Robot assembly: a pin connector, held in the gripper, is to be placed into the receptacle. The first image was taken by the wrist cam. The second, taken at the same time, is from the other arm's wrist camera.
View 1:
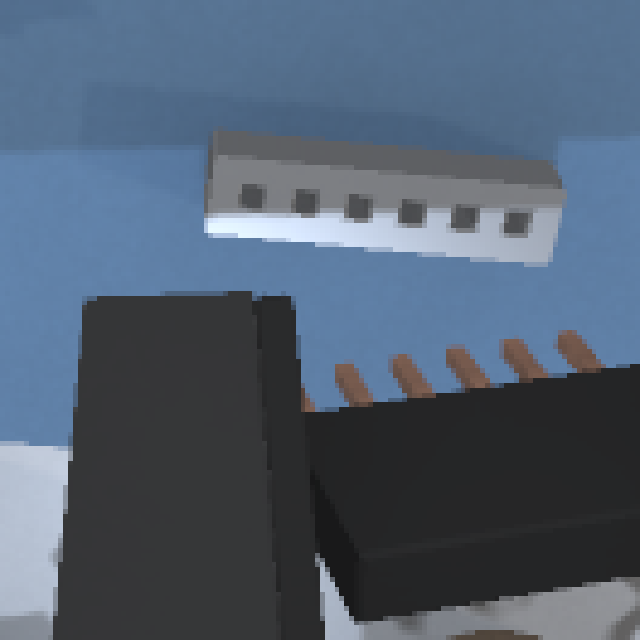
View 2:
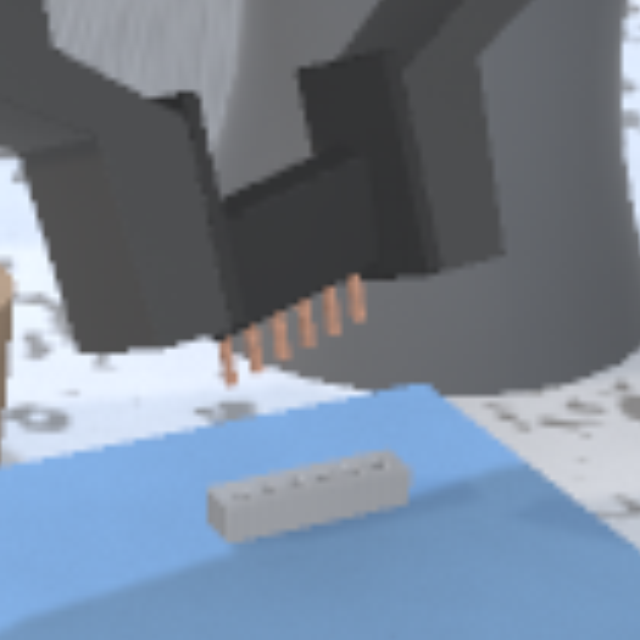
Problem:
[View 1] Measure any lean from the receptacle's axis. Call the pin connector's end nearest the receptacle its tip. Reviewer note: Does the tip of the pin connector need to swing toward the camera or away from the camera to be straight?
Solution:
The tip needs to swing 4.4° away from the camera.

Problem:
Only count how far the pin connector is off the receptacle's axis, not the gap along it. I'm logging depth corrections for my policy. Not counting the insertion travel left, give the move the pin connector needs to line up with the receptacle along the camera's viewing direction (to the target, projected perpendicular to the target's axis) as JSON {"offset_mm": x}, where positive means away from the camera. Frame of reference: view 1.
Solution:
{"offset_mm": -2.9}

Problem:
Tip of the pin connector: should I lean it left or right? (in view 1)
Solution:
Right.

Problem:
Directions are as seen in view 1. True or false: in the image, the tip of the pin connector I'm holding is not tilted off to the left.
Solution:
False

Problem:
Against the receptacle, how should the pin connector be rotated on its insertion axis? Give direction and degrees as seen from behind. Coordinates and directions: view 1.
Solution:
Clockwise 7.9°

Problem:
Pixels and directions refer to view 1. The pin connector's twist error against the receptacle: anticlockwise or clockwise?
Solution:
The twist error is anticlockwise.

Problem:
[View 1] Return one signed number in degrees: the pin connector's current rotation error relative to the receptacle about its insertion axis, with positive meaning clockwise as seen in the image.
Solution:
-7.9
